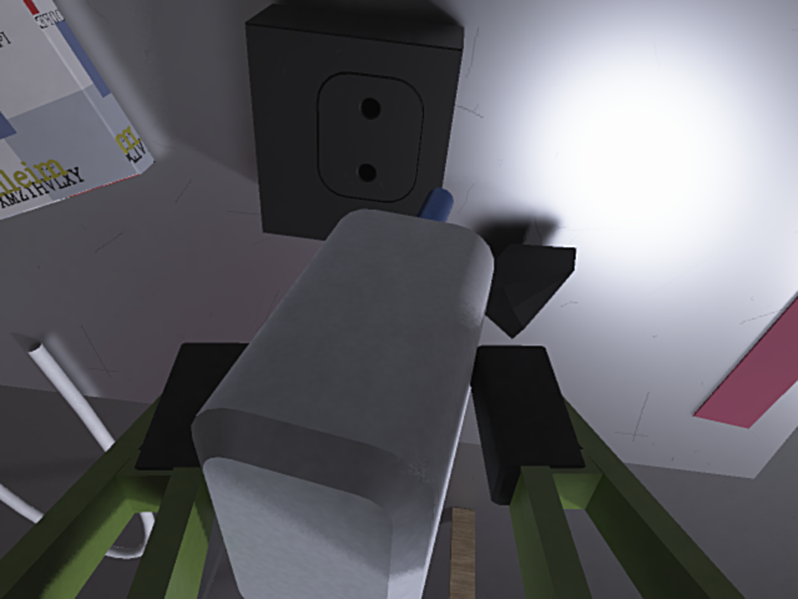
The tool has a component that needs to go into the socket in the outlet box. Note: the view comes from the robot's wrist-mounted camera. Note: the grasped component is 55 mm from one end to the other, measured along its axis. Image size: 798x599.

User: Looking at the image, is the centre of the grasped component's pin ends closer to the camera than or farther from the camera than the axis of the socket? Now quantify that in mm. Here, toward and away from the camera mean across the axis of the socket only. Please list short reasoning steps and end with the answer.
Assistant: Tip at (435, 250), socket at (368, 142)
Gap along the axis ≈ 69.4 mm
Pushed straight in, it lands at (449, 108)
Its miss has a component of 54.3 px closer to the camera
Scale that way ≈ 3.56 px/mm
Offset = 54.3 / 3.56 = 15.3 mm
Final answer: Closer, 15.3 mm
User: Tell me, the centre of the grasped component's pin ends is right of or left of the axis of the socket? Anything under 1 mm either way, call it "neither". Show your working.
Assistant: Tip at (435, 250), socket at (368, 142)
Gap along the axis ≈ 69.4 mm
Pushed straight in, it lands at (449, 108)
Its miss has a component of 70.5 px right
Scale that way ≈ 3.64 px/mm
Offset = 70.5 / 3.64 = 19.4 mm
Final answer: Right
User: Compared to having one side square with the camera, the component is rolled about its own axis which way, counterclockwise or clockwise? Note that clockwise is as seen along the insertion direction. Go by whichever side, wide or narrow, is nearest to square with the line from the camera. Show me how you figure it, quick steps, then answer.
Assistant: Across its tip, its midline runs from (423, 247) to (447, 252)
Square to the camera, that would run from (423, 245) to (446, 254)
So it's rolled about 14° counterclockwise
Final answer: Counterclockwise
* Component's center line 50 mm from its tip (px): (325, 511)
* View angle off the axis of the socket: 24°
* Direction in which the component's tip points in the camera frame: [0.27, -0.59, 0.76]
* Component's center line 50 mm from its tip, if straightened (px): (406, 530)
